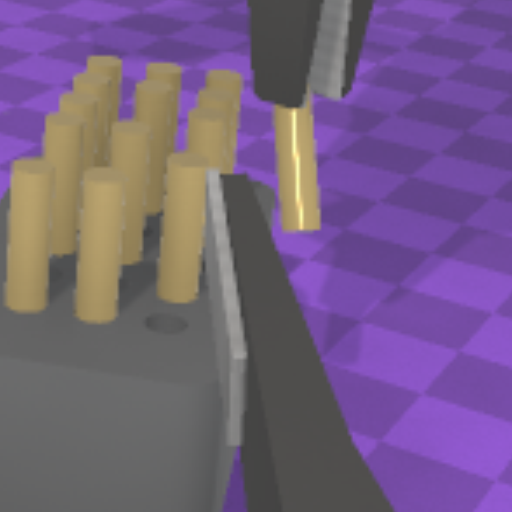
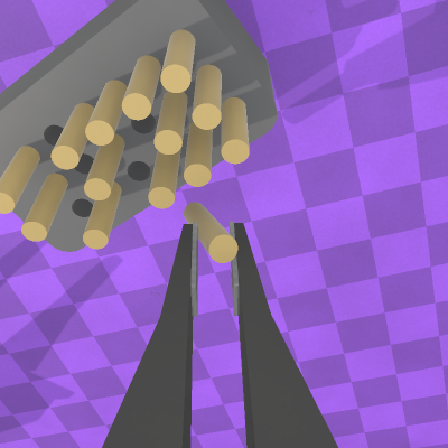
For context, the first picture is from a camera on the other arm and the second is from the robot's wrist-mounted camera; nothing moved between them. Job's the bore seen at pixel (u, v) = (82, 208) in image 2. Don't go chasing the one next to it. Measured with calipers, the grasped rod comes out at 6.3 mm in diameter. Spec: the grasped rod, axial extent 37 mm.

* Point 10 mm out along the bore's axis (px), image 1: (171, 262)
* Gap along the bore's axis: 6 mm
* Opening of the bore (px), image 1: (165, 323)
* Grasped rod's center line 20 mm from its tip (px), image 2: (208, 229)
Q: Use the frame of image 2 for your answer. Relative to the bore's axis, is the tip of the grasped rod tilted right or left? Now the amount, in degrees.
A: 6° left
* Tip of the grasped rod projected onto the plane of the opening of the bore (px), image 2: (195, 201)
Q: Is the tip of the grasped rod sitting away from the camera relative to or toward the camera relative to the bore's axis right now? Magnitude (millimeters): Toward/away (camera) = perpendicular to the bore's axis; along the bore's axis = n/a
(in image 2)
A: 11 mm toward
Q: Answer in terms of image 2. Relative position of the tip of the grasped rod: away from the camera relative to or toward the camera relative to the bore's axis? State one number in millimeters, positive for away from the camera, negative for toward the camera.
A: -11
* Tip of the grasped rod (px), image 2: (194, 213)
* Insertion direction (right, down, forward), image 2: [0.02, -0.55, 0.83]
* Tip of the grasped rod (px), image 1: (301, 231)
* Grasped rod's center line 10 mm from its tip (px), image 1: (296, 169)
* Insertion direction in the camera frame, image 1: [-0.06, 0.95, 0.32]
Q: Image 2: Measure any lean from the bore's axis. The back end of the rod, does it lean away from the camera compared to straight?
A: No
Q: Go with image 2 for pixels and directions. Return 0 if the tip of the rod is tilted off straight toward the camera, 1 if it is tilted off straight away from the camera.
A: 1
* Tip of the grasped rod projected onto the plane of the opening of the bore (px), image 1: (297, 264)
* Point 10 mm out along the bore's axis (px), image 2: (75, 229)
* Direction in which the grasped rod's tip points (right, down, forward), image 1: [0.05, 0.99, -0.13]
